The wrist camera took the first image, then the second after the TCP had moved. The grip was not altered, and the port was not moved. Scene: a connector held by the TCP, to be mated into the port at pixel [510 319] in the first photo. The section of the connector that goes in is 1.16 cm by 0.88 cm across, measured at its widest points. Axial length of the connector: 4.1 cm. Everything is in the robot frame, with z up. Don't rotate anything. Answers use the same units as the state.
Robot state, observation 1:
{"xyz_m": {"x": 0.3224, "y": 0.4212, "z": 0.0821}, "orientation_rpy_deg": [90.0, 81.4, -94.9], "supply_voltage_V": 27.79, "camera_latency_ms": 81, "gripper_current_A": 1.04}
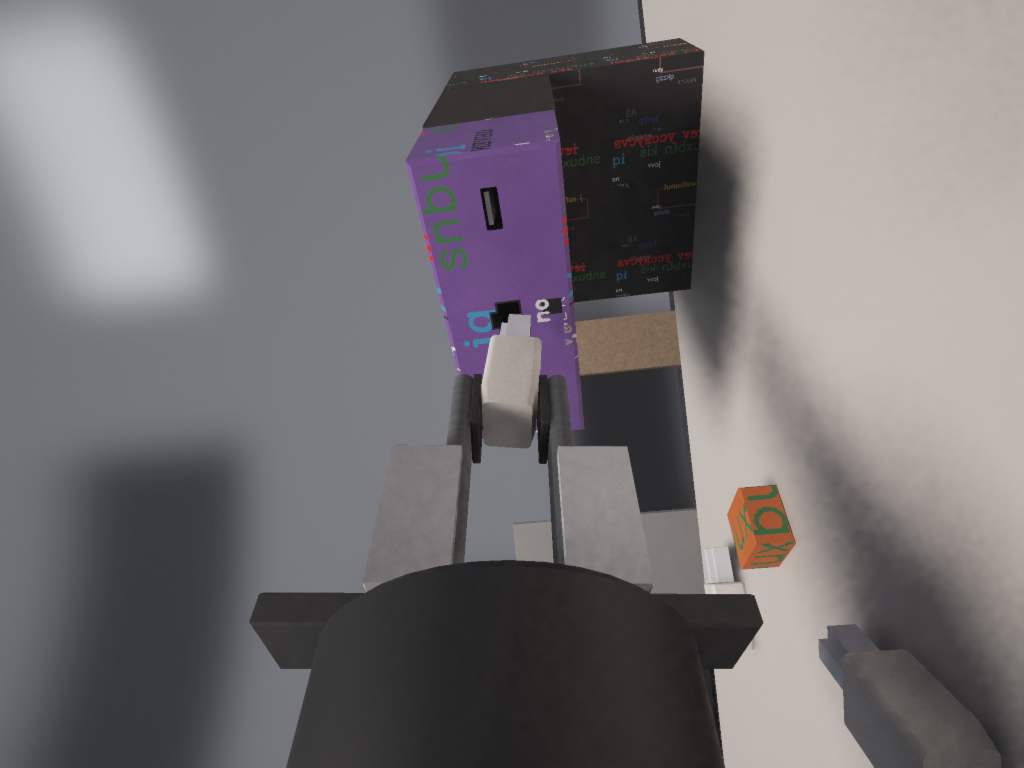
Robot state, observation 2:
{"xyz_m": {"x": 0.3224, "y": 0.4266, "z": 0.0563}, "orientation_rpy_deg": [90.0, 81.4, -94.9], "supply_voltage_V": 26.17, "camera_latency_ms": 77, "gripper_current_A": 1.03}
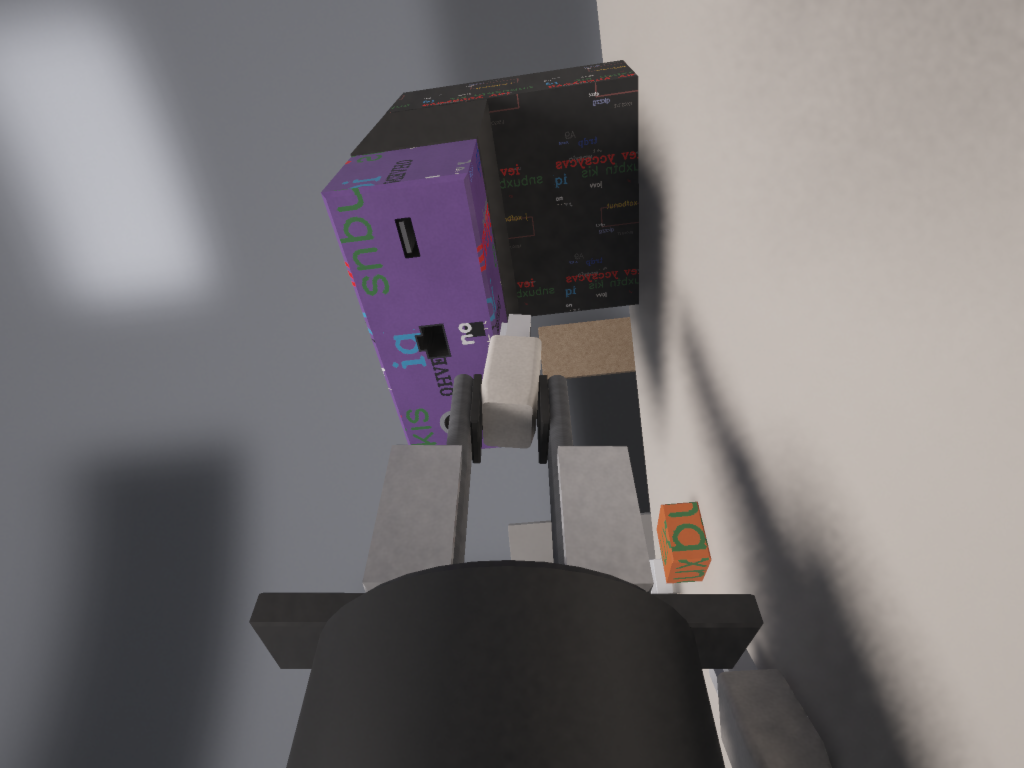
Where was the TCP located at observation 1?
{"x": 0.3224, "y": 0.4212, "z": 0.0821}
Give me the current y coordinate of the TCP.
0.4266 m
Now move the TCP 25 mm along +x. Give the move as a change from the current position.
{"x": 0.0250, "y": 0.0000, "z": 0.0000}
